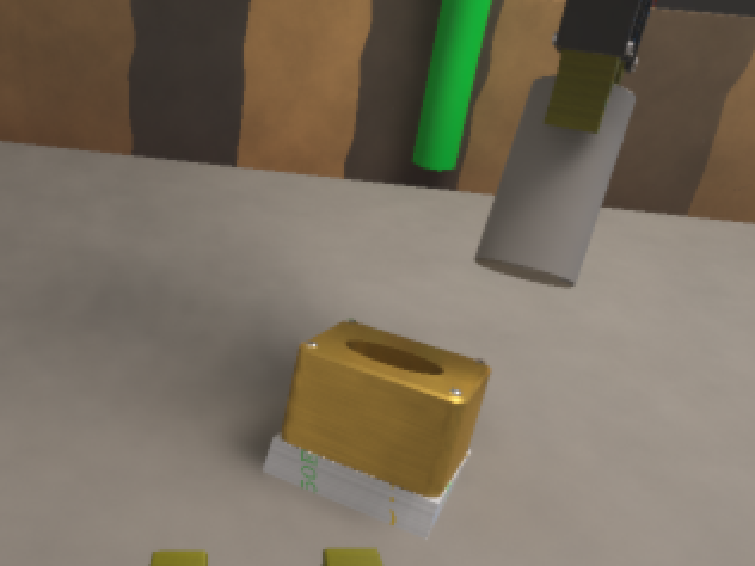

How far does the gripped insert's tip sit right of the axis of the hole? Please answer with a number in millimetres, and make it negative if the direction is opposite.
42
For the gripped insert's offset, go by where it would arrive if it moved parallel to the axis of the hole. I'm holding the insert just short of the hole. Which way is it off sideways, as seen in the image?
Right.
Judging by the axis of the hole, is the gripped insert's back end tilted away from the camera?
Yes
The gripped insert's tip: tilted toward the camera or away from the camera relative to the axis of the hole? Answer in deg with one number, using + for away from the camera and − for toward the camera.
-22
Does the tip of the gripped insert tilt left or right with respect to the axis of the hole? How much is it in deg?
Left, 3°
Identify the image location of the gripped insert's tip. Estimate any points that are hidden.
[522, 274]
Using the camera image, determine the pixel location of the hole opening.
[393, 356]
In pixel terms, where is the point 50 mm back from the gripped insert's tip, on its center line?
[560, 159]
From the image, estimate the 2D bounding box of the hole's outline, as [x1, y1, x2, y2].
[344, 340, 444, 374]
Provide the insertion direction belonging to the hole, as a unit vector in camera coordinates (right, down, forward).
[-0.17, 0.94, 0.31]
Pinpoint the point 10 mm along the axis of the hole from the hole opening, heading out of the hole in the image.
[398, 335]
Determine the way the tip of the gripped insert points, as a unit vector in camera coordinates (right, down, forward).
[-0.32, 0.95, -0.04]
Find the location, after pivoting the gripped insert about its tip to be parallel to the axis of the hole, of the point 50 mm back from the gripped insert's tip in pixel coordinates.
[559, 151]
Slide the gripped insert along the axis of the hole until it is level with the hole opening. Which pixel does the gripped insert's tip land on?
[492, 375]
